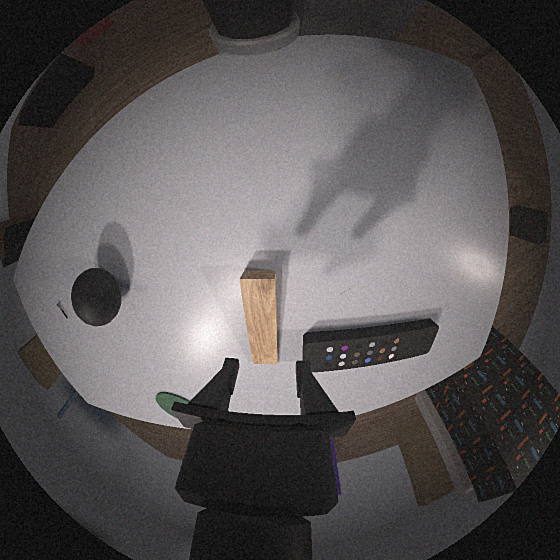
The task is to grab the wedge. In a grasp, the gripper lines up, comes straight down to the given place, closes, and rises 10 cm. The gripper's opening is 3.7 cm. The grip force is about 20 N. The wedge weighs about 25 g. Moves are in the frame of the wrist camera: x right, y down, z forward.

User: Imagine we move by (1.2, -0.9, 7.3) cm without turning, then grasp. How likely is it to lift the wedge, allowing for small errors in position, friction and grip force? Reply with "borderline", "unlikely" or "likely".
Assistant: unlikely
